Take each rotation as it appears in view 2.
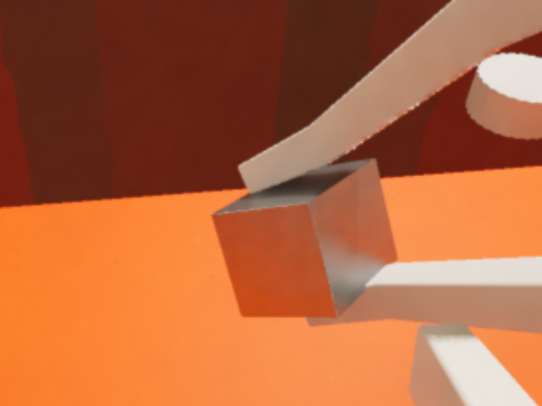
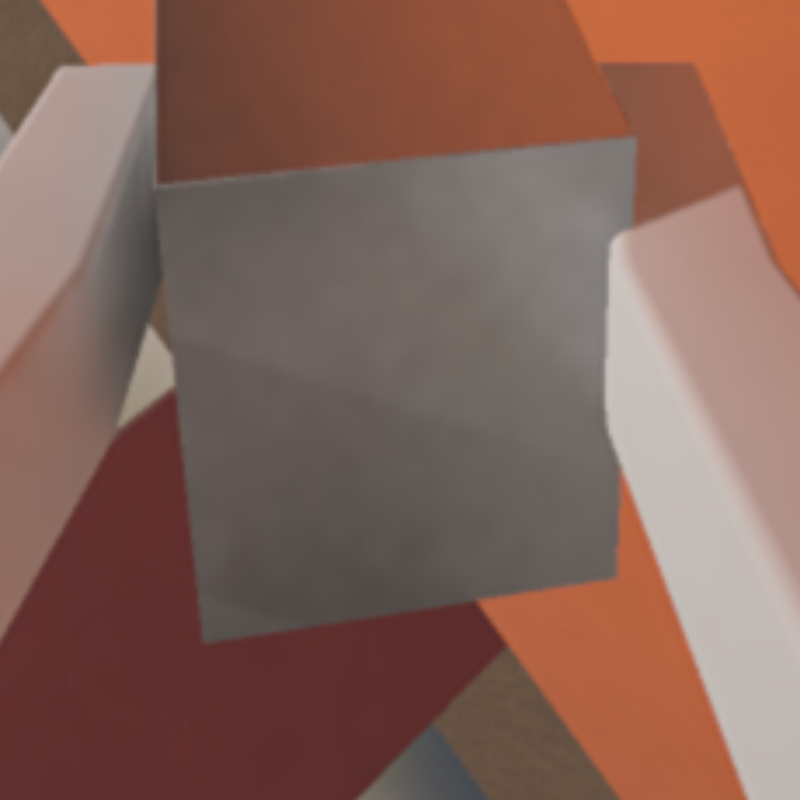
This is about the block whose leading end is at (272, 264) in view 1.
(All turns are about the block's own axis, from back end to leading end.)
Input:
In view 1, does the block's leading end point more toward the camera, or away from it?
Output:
toward
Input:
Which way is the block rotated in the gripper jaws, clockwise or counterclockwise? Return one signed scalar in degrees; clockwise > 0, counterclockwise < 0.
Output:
-11
